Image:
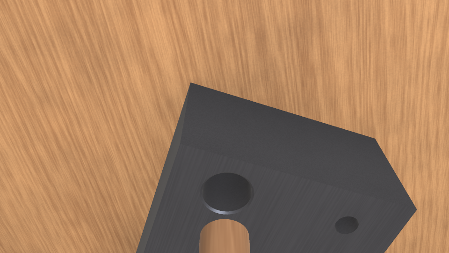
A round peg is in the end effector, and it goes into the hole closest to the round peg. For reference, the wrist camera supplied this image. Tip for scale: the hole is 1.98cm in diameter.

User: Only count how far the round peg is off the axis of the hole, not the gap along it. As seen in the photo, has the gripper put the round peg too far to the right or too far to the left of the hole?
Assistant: It has put it too far to the left.
